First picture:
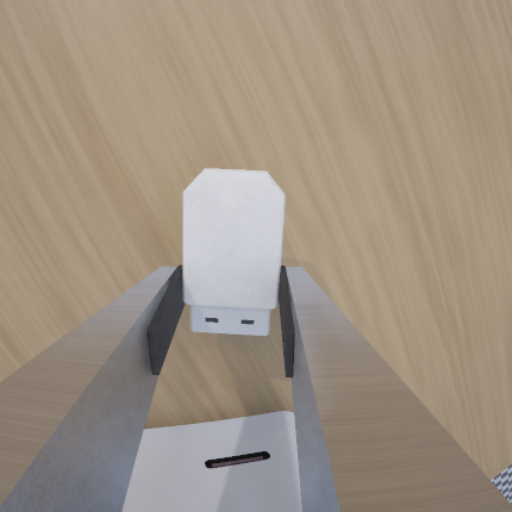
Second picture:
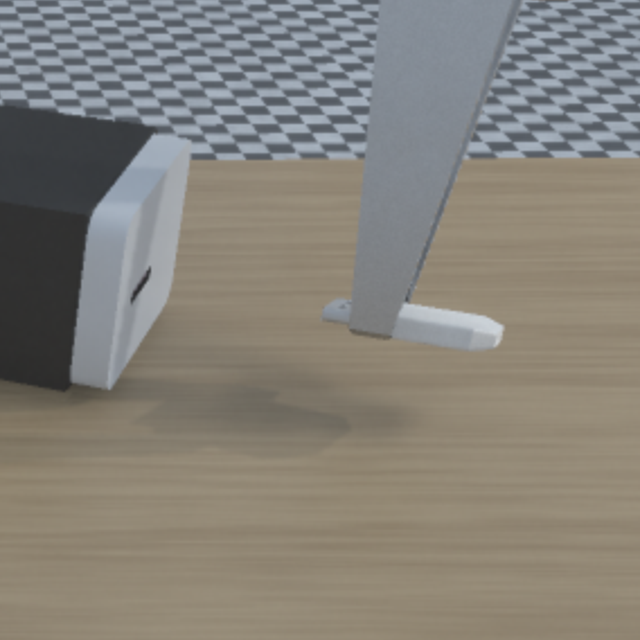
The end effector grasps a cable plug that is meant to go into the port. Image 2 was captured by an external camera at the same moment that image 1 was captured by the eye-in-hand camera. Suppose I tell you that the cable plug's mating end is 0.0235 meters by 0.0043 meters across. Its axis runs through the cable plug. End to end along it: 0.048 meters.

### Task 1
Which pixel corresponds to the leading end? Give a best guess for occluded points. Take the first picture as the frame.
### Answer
(229, 331)
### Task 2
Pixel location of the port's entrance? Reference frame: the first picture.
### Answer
(237, 459)
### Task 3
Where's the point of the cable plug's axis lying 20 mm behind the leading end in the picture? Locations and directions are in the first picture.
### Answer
(231, 268)
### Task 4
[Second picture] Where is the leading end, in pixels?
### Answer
(329, 309)
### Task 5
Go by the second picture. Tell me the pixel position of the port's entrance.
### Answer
(141, 284)
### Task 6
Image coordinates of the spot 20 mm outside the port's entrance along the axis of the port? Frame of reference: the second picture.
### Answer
(206, 295)
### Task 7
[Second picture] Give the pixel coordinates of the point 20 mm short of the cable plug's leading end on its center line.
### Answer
(399, 320)
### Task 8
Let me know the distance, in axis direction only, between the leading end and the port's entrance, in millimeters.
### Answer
55.7
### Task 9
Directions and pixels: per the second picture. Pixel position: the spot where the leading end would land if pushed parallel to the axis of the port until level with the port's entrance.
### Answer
(143, 277)
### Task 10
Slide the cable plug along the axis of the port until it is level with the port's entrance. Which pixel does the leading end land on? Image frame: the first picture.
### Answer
(234, 463)
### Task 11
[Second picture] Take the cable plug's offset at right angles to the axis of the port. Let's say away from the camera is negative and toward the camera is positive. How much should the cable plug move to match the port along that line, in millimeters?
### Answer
+0.8 mm
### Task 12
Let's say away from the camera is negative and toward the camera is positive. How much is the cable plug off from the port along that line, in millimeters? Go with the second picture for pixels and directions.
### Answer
-0.8 mm
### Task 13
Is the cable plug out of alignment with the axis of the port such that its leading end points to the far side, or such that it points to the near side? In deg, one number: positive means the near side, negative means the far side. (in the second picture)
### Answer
-3.0
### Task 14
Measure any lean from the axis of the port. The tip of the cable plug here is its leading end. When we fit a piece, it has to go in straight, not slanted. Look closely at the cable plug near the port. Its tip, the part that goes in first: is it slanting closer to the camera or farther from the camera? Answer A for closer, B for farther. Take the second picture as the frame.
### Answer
B
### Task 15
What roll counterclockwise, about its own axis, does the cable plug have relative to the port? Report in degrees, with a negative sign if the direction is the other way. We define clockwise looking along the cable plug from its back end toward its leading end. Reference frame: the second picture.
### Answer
-15.0
